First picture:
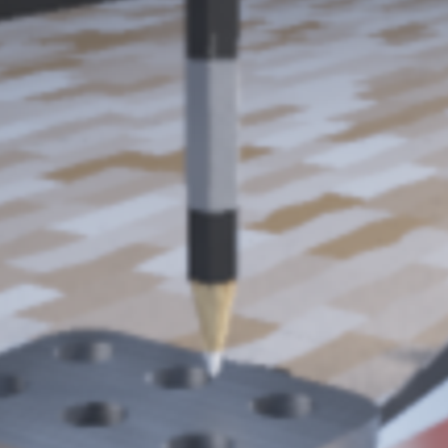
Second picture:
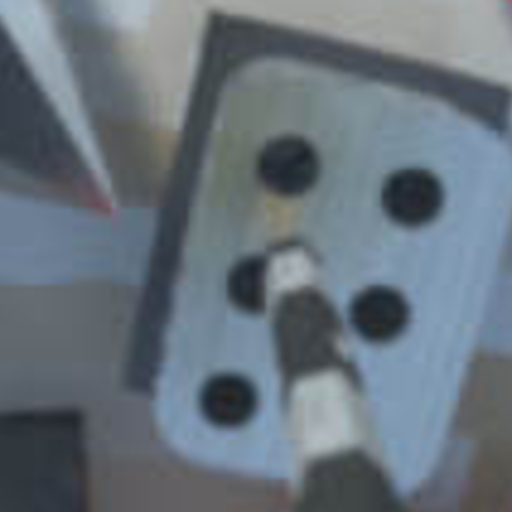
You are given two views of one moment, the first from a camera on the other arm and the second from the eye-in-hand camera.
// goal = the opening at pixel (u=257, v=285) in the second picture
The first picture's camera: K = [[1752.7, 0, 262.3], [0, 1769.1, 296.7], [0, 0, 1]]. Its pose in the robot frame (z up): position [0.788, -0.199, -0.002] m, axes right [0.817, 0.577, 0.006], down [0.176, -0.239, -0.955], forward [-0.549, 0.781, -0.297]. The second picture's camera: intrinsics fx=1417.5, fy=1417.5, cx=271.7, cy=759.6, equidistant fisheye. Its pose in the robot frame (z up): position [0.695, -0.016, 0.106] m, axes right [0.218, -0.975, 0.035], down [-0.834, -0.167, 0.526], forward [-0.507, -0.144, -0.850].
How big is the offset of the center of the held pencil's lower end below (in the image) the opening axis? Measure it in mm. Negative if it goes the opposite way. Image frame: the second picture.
-6.3
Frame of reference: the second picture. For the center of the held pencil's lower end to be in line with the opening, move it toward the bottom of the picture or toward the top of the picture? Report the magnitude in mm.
6.3 mm down
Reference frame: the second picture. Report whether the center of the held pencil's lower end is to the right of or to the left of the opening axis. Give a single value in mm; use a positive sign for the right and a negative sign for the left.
3.6
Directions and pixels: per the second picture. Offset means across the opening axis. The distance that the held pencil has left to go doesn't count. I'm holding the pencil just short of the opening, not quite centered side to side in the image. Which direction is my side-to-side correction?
Leftward.
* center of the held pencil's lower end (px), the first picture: [213, 374]
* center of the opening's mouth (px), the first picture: [179, 378]
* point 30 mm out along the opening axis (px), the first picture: [178, 150]
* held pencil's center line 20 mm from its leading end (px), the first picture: [212, 220]
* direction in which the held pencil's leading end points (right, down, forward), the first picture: [-0.01, 0.95, 0.30]
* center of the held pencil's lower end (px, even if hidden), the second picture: [286, 242]
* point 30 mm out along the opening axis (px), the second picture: [264, 343]
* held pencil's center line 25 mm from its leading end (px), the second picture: [296, 283]
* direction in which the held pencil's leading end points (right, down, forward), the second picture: [-0.04, -0.53, 0.85]
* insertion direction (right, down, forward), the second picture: [-0.04, -0.53, 0.85]
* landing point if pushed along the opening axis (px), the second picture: [285, 238]
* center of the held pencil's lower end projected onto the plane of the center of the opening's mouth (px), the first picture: [213, 393]
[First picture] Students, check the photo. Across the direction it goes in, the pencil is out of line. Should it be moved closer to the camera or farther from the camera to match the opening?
Farther
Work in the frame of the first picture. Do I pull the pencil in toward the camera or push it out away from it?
Push it out away from the camera, 5.9 mm.
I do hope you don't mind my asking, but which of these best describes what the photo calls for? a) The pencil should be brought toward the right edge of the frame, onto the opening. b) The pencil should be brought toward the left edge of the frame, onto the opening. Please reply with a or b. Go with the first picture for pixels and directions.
b
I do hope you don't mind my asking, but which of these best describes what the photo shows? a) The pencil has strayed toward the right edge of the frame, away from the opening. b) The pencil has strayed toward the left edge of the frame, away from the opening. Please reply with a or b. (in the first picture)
a
